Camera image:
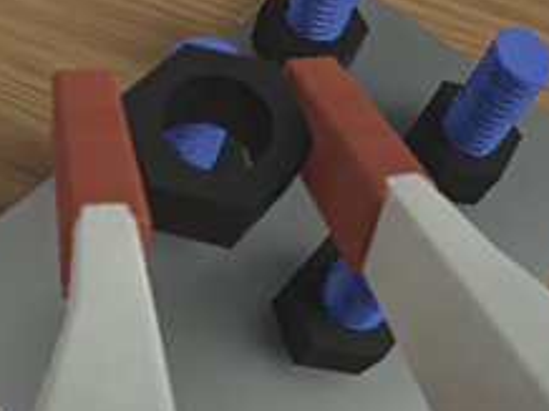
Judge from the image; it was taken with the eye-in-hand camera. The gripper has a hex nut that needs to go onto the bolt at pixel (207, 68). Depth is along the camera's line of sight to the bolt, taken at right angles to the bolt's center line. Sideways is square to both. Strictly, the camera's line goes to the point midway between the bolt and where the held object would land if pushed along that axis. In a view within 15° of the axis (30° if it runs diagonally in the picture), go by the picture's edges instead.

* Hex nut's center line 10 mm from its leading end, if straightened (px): (213, 133)
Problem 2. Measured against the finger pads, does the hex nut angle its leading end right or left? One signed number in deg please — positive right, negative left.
0
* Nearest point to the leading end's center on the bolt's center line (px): (213, 48)
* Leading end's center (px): (200, 167)
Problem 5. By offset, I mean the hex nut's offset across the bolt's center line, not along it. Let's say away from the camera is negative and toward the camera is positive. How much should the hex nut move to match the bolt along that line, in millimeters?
-24.0 mm
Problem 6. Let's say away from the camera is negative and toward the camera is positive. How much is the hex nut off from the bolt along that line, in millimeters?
+24.0 mm
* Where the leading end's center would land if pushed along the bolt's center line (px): (193, 184)
